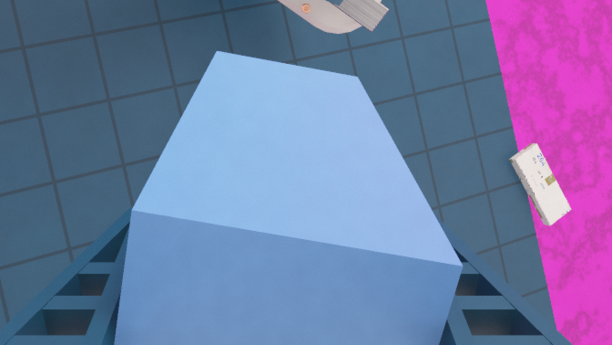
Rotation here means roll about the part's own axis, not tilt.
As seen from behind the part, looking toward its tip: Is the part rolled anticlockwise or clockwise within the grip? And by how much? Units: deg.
Clockwise, 11°
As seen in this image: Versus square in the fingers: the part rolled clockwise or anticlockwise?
Clockwise
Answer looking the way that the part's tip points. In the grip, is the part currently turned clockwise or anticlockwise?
Clockwise
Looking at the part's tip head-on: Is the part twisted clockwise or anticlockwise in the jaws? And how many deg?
Anticlockwise, 11°
